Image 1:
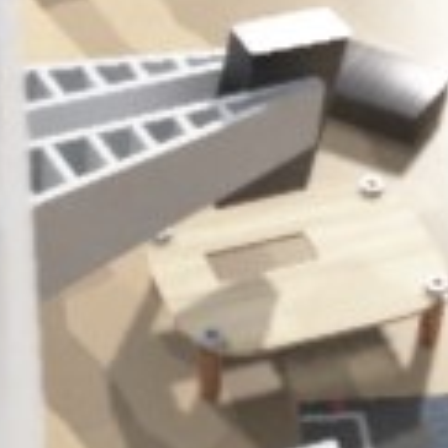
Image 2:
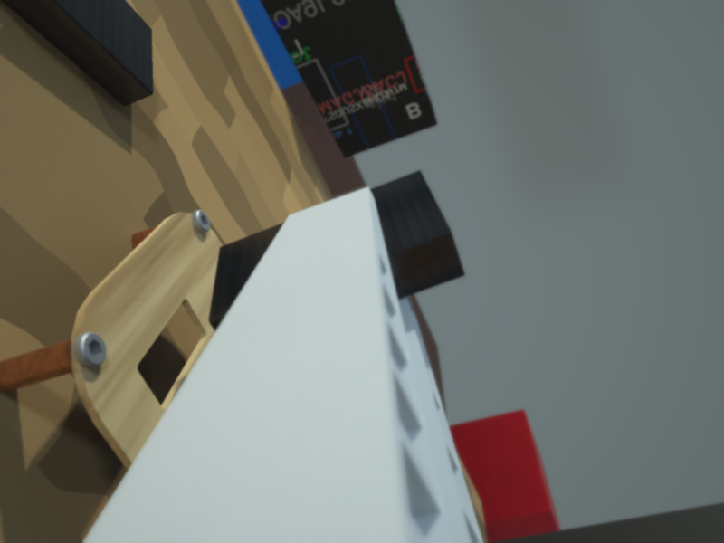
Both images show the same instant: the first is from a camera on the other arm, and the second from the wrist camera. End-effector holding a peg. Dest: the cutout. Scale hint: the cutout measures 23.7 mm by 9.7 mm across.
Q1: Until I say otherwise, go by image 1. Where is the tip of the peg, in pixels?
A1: (252, 186)
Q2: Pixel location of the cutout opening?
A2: (261, 256)
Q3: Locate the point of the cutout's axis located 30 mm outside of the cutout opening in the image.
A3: (268, 150)
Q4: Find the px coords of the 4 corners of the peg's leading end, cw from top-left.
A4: (195, 184), (286, 163), (308, 189), (216, 210)
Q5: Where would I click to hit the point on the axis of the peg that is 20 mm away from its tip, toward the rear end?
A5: (270, 111)
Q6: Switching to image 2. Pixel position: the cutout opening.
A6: (175, 349)
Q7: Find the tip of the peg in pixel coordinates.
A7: (226, 299)
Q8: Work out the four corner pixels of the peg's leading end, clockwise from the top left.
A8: (220, 245), (241, 281), (234, 360), (208, 321)
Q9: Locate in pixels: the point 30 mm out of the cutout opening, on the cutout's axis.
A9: (320, 306)
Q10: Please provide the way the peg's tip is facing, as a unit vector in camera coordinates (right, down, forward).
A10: [-0.93, 0.35, 0.10]
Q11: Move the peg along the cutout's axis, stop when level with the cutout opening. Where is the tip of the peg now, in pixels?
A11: (157, 320)
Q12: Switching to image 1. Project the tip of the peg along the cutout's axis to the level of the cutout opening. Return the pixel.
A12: (249, 236)
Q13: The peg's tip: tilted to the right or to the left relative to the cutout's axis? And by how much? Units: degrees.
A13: 8° left
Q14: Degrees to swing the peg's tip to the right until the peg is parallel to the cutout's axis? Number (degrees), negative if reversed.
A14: 8
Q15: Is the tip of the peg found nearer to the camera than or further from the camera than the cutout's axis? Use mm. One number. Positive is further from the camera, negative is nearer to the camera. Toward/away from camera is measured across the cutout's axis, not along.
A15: 6
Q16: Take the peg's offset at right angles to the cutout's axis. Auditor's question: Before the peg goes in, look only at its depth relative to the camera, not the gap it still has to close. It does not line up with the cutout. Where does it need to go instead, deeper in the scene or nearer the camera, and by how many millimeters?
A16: Nearer the camera, 6 mm
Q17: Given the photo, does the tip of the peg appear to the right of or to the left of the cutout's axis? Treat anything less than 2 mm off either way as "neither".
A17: left
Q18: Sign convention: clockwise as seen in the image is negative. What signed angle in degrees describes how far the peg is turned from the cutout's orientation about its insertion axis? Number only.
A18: 10
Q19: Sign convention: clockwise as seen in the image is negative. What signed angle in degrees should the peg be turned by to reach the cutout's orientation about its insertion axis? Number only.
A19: -10
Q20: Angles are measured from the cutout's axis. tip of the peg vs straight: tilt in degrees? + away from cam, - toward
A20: -3°
